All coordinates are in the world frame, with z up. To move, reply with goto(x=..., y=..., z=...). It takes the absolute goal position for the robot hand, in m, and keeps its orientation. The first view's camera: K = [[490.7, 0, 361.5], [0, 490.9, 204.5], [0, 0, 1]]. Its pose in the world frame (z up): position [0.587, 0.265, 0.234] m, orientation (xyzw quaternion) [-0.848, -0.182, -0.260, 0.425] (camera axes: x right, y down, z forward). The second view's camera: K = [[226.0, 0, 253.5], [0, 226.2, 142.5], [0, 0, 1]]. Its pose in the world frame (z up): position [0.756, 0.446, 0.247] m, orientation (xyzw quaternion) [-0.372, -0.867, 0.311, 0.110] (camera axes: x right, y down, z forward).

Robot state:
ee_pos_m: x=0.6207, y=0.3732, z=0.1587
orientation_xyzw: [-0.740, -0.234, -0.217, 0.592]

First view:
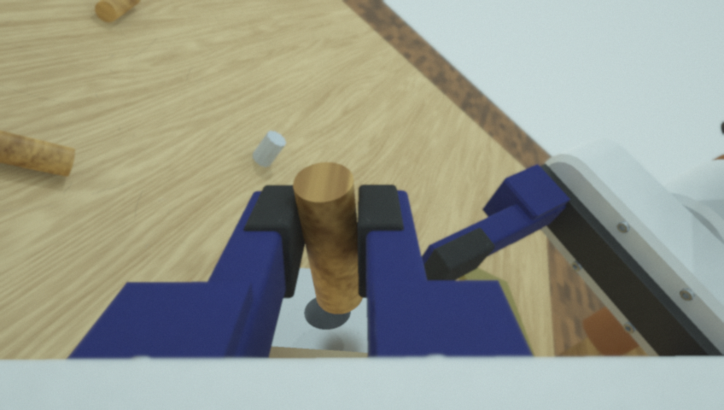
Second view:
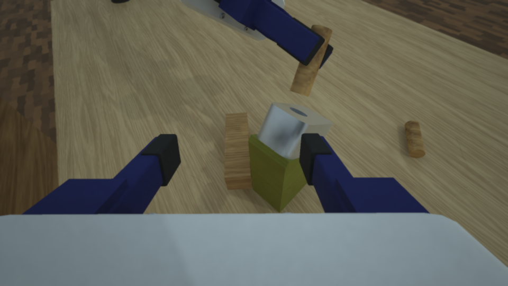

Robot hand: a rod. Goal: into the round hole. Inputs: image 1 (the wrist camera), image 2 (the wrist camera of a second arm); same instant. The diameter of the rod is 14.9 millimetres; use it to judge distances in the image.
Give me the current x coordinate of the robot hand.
0.6207 m
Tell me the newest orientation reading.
[-0.740, -0.234, -0.217, 0.592]
